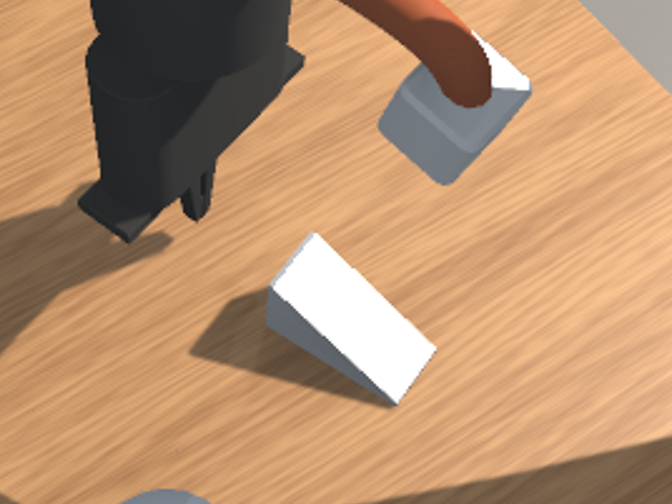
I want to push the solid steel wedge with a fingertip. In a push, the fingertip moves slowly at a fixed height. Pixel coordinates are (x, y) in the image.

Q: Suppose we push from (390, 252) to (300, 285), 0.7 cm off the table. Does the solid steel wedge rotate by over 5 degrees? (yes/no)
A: yes
